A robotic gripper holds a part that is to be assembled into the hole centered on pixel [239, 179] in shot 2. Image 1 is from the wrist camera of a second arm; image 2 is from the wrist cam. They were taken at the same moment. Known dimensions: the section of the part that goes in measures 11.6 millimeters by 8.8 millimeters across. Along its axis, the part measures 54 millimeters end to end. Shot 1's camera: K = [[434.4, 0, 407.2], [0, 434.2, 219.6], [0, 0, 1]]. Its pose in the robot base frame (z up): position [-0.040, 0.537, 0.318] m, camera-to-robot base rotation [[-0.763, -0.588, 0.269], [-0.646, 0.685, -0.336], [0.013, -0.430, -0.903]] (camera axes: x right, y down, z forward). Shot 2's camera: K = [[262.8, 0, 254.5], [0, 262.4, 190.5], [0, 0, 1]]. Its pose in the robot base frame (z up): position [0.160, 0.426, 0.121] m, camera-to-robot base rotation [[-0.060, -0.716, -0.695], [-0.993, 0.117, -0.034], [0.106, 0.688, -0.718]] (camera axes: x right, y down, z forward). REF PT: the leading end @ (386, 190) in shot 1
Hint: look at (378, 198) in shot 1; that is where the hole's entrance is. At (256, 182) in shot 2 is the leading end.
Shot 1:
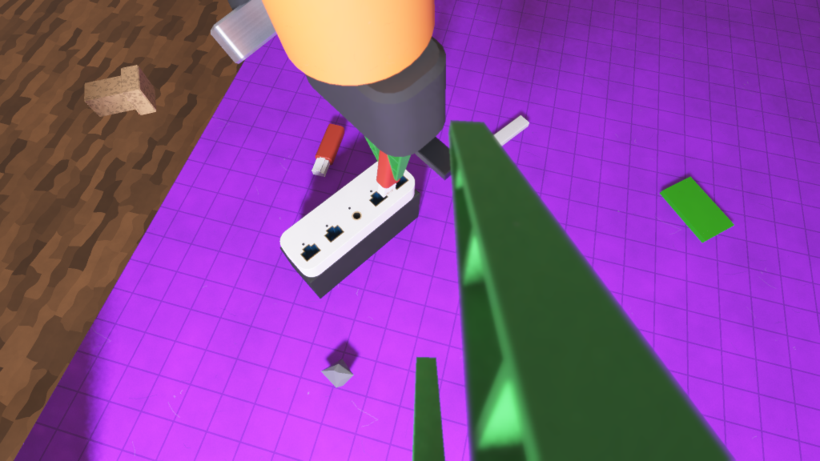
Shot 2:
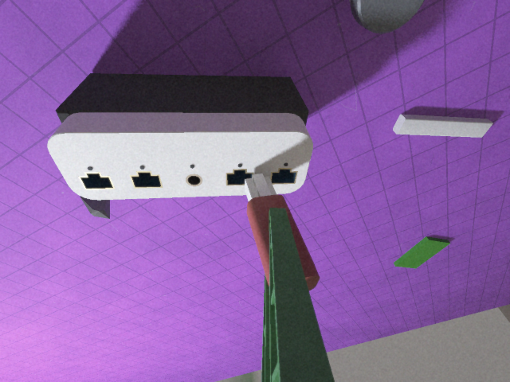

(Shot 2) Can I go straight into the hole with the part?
No. Tilt the part's rear end 8 degrees to the left and 2 degrees toward the viewer, pivoting on its leading end. Shift the part 7.8 mm to the left and 1.2 mm toward the viewer. Then push it straight in.
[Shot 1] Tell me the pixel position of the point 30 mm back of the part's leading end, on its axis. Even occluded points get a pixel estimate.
(390, 167)
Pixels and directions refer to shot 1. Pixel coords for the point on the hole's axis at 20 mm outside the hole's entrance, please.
(377, 185)
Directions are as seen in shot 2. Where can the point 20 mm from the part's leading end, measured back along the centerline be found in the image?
(268, 213)
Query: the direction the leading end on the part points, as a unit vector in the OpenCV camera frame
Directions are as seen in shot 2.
[-0.25, -0.69, 0.68]
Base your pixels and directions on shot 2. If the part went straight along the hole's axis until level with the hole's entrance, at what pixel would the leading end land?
(255, 178)
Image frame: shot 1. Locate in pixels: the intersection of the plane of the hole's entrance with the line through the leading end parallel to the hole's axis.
(386, 192)
